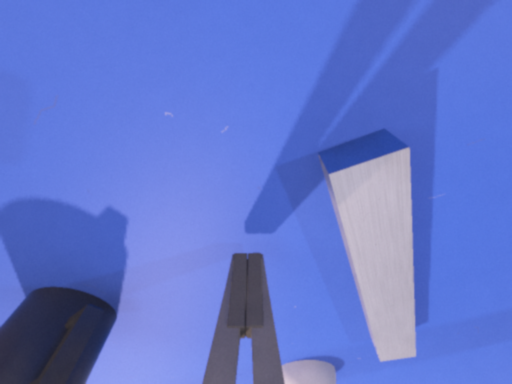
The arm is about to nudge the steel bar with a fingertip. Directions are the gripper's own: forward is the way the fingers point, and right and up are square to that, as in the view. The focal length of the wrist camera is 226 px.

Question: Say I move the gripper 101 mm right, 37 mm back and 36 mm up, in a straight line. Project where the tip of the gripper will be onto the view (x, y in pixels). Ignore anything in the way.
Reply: (506, 276)

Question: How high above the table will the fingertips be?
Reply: 50 mm

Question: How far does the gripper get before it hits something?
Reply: All the way
